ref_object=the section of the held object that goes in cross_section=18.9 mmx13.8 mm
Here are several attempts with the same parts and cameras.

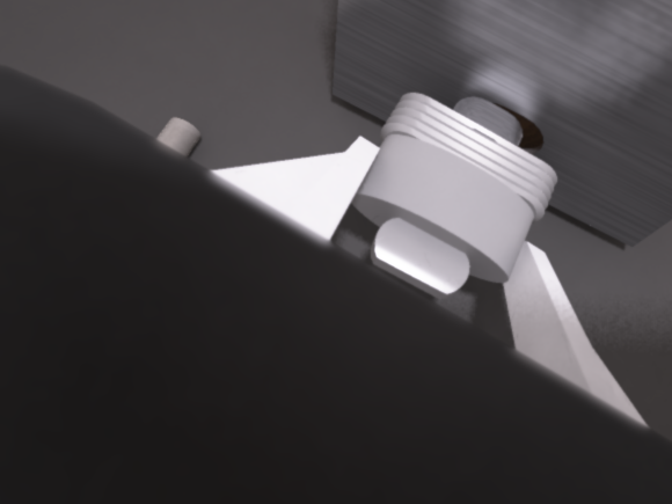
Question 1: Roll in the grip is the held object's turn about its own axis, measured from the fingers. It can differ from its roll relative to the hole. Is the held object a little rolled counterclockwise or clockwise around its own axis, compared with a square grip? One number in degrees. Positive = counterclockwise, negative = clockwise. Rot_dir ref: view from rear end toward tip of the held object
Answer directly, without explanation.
+7
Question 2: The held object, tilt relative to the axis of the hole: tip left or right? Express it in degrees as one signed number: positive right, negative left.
0
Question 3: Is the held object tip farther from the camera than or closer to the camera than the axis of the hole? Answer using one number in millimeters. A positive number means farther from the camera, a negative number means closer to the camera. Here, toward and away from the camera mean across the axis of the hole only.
-2
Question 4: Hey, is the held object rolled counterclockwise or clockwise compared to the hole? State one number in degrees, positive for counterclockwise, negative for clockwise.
-4
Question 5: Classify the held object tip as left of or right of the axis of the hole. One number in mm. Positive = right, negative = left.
-5
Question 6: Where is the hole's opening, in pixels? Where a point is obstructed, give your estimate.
(504, 129)
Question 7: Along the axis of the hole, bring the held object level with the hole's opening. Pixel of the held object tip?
(491, 116)

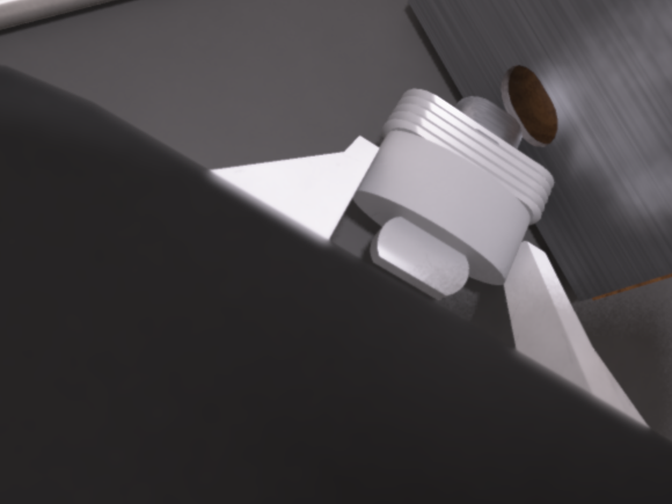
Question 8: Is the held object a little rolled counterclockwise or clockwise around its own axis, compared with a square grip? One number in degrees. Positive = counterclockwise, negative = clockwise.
0
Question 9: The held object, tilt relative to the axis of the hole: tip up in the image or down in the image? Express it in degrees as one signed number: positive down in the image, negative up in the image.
-32
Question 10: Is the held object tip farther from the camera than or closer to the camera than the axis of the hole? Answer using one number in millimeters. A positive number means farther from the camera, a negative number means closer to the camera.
+8
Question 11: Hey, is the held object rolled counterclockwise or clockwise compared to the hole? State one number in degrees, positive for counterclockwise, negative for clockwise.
0
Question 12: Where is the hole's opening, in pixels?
(528, 106)
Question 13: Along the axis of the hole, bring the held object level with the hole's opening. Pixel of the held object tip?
(509, 113)

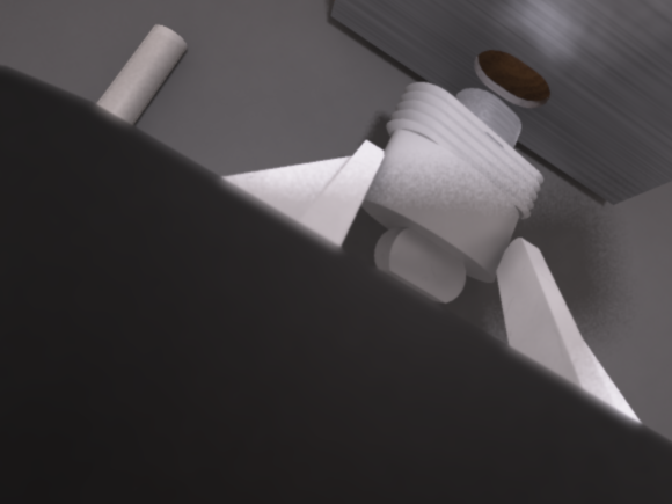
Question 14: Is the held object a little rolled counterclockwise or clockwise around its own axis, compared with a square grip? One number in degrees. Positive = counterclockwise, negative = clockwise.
-21
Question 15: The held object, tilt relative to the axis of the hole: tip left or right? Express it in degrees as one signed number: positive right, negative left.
-4
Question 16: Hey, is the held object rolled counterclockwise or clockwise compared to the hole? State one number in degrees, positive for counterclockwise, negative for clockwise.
-21
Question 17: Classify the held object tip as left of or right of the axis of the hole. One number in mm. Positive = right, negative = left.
-1
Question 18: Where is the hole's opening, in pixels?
(511, 80)
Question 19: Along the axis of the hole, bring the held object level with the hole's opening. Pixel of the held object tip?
(507, 78)

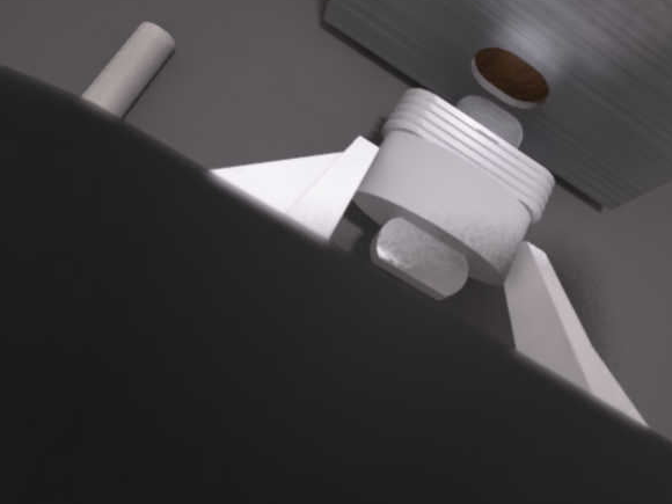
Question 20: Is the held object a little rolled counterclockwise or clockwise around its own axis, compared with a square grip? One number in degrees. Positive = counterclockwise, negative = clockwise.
0
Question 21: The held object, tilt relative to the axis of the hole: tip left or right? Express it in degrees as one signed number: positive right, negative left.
0
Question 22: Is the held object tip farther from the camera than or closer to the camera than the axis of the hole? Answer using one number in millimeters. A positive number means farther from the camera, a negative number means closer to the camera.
+6
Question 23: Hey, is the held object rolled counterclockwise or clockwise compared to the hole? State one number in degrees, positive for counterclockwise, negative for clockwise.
0
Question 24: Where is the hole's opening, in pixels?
(509, 79)
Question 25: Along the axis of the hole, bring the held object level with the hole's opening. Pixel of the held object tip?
(503, 94)

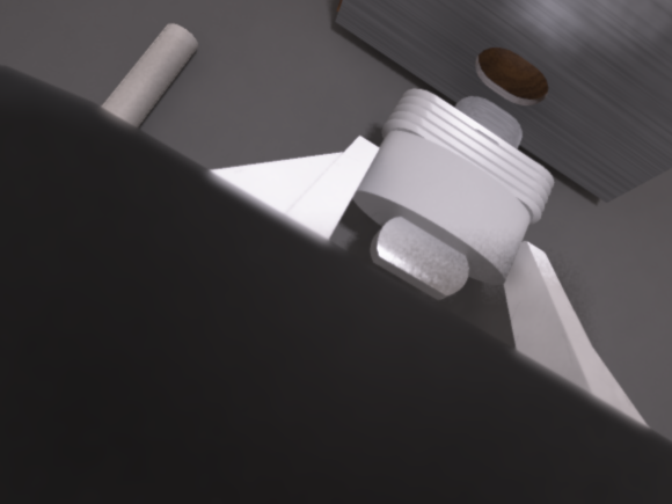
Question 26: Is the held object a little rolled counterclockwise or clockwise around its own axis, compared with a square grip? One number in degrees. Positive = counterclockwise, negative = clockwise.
0
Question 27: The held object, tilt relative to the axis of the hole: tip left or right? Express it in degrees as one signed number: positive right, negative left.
0
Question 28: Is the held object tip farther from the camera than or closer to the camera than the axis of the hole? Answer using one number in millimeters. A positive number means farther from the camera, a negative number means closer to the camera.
0
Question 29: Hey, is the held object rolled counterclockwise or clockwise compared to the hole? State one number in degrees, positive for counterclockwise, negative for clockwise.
0
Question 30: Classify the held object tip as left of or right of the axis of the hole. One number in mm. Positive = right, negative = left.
0
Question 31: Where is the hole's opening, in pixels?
(511, 77)
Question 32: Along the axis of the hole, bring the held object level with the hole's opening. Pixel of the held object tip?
(511, 77)

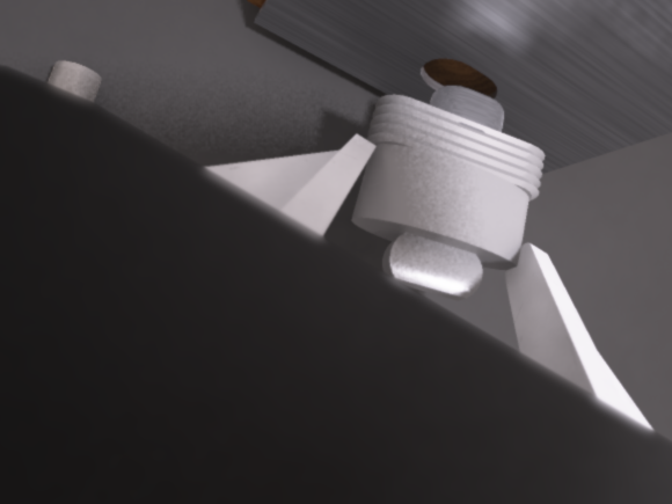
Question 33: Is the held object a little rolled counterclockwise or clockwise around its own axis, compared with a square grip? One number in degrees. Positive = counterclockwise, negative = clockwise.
-1
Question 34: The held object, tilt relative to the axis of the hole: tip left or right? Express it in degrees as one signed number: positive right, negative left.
0
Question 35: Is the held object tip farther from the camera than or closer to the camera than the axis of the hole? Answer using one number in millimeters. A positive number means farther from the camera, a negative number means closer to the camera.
-5
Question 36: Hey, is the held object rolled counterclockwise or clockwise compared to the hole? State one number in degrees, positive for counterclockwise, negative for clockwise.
+14
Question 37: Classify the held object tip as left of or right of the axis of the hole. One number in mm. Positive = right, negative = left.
+3
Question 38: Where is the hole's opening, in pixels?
(459, 82)
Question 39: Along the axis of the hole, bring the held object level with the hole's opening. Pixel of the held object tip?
(475, 74)

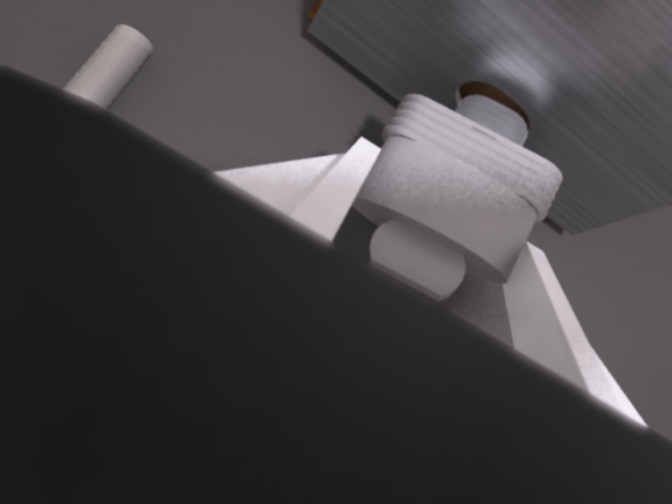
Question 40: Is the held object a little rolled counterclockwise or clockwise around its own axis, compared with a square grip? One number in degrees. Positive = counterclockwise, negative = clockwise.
+12
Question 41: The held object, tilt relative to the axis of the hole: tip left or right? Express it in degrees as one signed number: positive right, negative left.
+1
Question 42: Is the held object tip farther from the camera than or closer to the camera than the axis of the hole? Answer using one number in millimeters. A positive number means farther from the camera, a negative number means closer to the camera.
-3
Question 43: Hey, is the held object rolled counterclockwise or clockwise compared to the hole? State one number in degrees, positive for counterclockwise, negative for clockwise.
+20
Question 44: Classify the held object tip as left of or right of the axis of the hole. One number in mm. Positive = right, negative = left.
+1
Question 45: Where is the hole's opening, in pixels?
(492, 111)
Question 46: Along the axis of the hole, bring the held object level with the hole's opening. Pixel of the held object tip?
(499, 106)

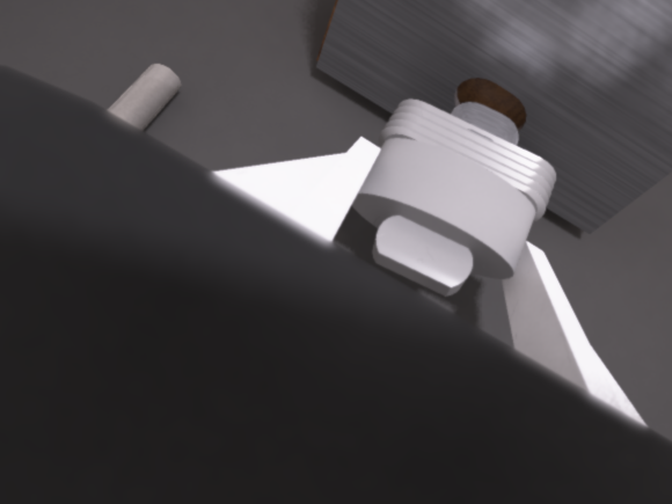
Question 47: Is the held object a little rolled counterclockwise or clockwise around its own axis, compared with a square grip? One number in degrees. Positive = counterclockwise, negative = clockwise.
+12
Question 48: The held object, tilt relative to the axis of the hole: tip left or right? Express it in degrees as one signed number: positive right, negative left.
+1
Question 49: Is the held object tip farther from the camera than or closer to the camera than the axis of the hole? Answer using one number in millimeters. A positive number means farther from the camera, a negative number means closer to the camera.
-4
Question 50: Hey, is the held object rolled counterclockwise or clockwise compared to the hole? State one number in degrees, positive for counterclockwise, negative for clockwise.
+9
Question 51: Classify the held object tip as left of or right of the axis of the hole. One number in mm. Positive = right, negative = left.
+1
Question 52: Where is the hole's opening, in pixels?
(489, 108)
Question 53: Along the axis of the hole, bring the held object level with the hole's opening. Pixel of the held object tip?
(497, 99)
